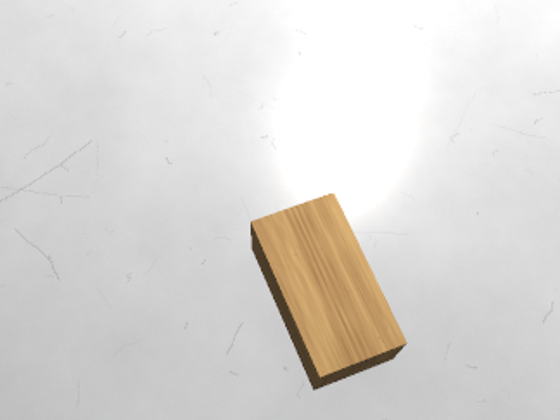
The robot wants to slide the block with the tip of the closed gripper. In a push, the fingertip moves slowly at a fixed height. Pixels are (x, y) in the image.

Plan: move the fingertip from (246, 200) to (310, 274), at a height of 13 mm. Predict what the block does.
It slides along with almost no turn.
